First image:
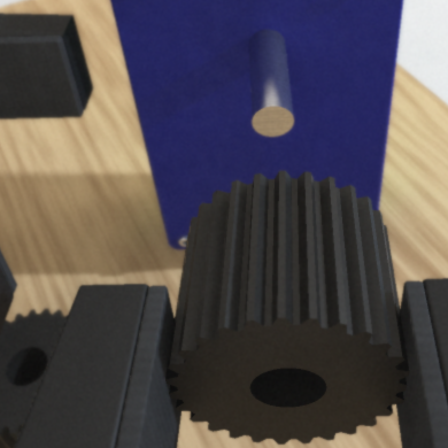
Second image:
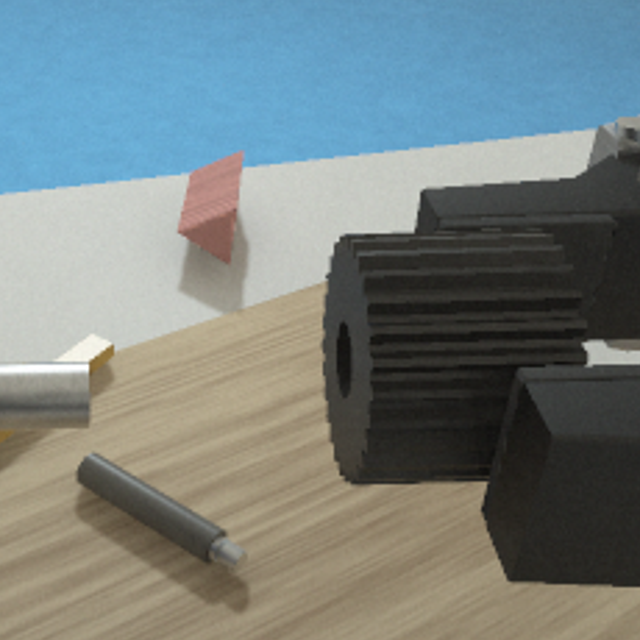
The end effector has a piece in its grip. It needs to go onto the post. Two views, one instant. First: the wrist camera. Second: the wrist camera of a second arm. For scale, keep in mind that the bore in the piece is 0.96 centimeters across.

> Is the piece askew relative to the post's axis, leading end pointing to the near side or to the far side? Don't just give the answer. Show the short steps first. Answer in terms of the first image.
Leading end at [287, 242]
20 mm back along its center line: [288, 365]
If it were straight, that would be at [299, 369]
The difference has a component of 4.9 px to the near side
At about 3.63 px/mm, that's 4.9 / 3.63 = 1.3 mm
Its tail end leans asin(1.3 / 20) = 4° that way, so its leading end points to the far side
Final answer: far side
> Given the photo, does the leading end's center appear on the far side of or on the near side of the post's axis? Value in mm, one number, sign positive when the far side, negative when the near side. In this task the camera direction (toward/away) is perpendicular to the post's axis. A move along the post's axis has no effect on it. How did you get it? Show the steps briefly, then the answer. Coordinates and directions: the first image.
The first image: leading end at [287, 242], post at [273, 121]
The second image: leading end at [344, 360], post at [88, 394]
Let g be the gap along the axis, d the offset away from the first image's camera, and s the offset to the right in the first image
s ≈ 0.8 mm
In the first image it looks 18.6 mm out along the axis: 0.69 g + 0.73 d = 18.6
In the second image it looks 31.3 mm out along the axis: 1.0 g - 0.02 d - 0.03 s = 31.3
Solving: g = 31.2 mm, d = -4.1 mm
Final answer: -4.1
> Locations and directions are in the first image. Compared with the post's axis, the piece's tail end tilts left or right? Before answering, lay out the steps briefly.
Leading end at [287, 242]
20 mm back along its center line: [288, 365]
If it were straight, that would be at [299, 369]
The difference has a component of 10.3 px left
At about 7.75 px/mm, that's 10.3 / 7.75 = 1.3 mm
Its tail end leans asin(1.3 / 20) = 4° that way, so its leading end points right
Final answer: left
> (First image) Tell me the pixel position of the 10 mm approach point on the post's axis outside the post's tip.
[276, 159]
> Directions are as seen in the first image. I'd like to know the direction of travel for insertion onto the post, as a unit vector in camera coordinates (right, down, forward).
[-0.08, -0.66, 0.75]
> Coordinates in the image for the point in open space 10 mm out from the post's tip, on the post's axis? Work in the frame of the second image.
[170, 393]
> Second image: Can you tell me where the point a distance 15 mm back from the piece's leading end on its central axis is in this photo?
[467, 356]
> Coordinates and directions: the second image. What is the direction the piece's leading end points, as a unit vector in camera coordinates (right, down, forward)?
[-1.00, 0.03, 0.01]
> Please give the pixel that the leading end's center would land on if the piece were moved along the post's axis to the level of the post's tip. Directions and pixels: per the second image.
[88, 364]
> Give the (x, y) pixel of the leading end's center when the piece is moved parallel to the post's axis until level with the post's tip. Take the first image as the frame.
[276, 106]
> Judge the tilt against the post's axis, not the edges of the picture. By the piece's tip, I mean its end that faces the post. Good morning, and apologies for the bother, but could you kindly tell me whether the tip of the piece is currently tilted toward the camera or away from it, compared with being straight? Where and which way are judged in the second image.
Away
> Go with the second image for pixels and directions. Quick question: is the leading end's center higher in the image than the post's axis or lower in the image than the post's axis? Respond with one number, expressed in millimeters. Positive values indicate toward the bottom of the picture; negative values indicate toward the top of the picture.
-3.6
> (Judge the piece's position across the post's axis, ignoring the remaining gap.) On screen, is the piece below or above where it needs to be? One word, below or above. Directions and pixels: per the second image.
above
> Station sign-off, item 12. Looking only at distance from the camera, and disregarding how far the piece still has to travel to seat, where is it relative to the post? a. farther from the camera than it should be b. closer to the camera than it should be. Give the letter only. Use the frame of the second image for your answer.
b
